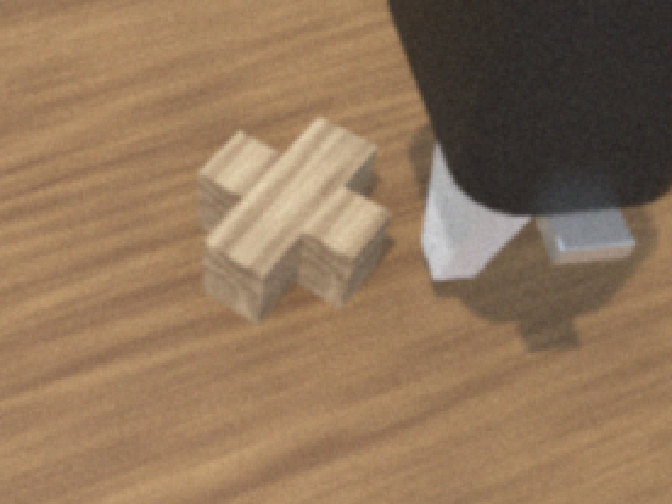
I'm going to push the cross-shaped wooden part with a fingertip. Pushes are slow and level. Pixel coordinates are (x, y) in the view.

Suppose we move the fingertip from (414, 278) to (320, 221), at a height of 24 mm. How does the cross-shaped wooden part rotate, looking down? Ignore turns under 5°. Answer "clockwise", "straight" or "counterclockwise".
straight
